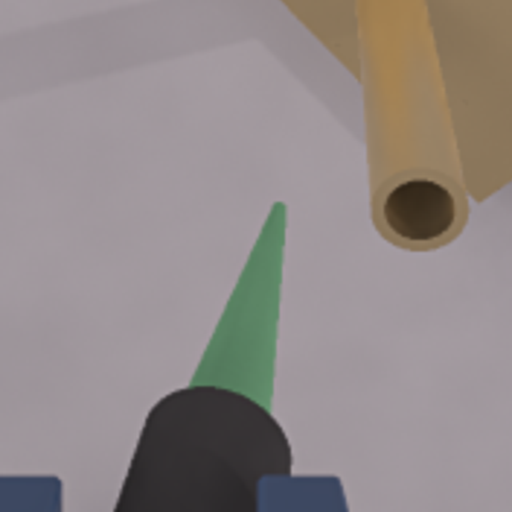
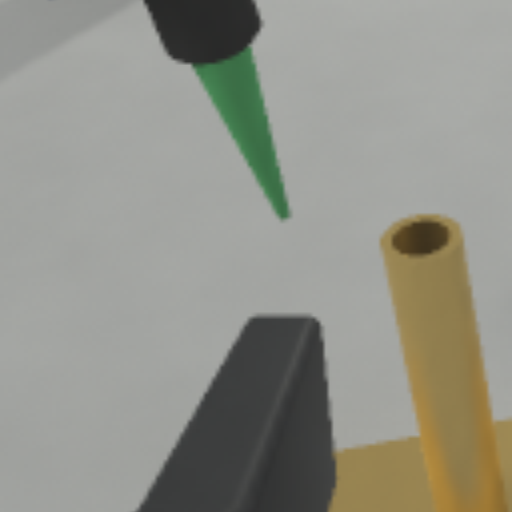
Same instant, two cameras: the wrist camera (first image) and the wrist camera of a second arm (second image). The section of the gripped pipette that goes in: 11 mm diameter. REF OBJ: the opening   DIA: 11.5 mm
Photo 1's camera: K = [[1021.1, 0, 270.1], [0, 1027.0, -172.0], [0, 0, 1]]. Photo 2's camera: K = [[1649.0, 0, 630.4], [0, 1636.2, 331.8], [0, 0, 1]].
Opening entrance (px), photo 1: (419, 210)
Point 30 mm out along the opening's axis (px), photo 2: (396, 106)
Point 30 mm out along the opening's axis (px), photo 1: (440, 355)
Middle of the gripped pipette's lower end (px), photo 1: (279, 208)

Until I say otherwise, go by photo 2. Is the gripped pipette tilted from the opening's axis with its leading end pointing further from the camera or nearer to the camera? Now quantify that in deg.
5° further

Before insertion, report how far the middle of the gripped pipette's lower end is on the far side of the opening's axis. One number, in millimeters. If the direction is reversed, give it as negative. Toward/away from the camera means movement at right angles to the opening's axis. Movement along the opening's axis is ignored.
-7.2

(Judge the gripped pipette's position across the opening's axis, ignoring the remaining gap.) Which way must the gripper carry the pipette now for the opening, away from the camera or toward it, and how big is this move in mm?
Away from the camera, 7.2 mm.
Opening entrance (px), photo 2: (421, 238)
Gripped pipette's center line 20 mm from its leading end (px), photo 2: (251, 131)

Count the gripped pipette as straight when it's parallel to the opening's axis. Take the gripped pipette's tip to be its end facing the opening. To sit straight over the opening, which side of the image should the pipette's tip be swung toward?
Left
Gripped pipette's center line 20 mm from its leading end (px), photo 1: (253, 308)
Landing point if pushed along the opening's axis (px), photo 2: (301, 284)
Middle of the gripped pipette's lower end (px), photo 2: (284, 216)
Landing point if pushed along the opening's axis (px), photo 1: (283, 143)
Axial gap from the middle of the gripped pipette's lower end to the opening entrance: 16.0 mm

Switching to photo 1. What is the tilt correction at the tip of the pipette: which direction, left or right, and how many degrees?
Left, 7°
